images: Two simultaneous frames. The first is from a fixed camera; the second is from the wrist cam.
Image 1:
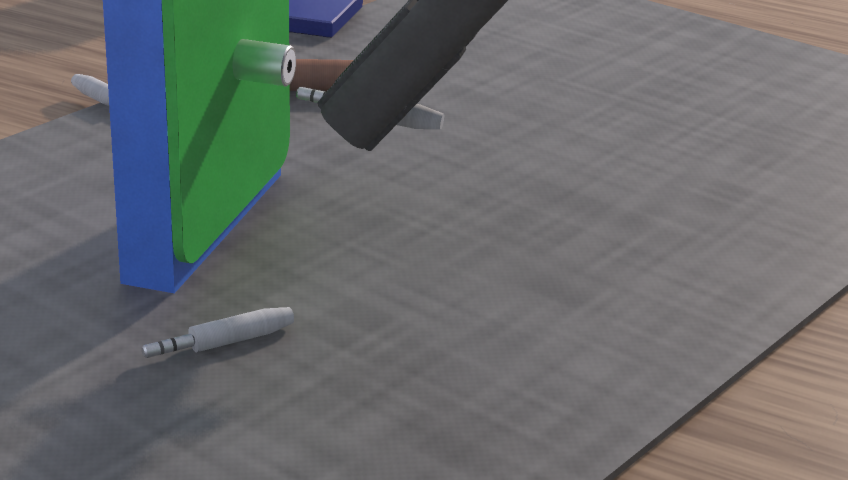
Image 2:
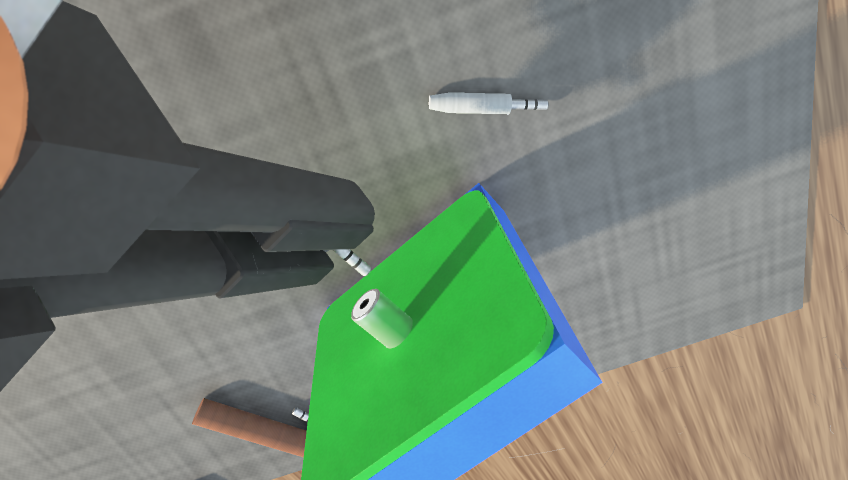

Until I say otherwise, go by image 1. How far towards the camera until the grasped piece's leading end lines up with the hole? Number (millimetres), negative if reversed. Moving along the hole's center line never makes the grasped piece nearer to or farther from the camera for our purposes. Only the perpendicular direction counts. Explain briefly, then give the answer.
Image 1: tip at (297, 92), hole at (289, 66)
Image 2: tip at (368, 272), hole at (364, 303)
Let g be the gap along the axis, d the offset away from image 1's camera, and s the offset downward in image 1
s ≈ 7.0 mm
In image 1 it looks 3.2 mm out along the axis: 0.94 g + 0.33 d = 3.2
In image 2 it looks -7.8 mm across the axis (down is positive): 0.65 d - 0.76 s = -7.8
Solving: g = 4.7 mm, d = -3.8 mm
=> -3.8
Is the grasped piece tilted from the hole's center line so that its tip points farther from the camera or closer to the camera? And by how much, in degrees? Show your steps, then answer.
If it were straight, the grasped piece would be seen about 71° from end-on
It's seen about 75° from end-on
Its back end leans 75 - 71 = 4° farther from the camera, so its tip points closer to the camera
=> Closer, 4°
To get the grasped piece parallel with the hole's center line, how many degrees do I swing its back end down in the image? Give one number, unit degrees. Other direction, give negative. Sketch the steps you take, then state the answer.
Tip at (297, 92)
30 mm back along its center line: (399, 113)
If it were straight, that would be at (399, 107)
The difference has a component of 5.8 px down in the image
At about 3.6 px/mm, that's 5.8 / 3.6 = 1.6 mm
Its back end leans asin(1.6 / 30) = 3° that way, so its tip points up in the image
=> -3
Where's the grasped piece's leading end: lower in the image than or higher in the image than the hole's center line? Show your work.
Tip at (297, 92), hole at (289, 66)
Gap along the axis ≈ 4.8 mm
Pushed straight in, it lands at (281, 90)
Its miss has a component of 24.7 px down in the image
Scale that way ≈ 3.54 px/mm
Offset = 24.7 / 3.54 = 7.0 mm
=> Lower
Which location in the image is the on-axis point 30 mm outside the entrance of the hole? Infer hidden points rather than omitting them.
(389, 80)
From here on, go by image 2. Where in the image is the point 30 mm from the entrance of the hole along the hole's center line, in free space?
(287, 239)
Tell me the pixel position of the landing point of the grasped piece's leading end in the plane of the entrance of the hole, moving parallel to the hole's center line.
(379, 282)
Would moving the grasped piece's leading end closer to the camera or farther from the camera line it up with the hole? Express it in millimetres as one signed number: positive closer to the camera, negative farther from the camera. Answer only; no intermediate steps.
1.9
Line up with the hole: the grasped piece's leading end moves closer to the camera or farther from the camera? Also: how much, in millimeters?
Closer, 1.9 mm
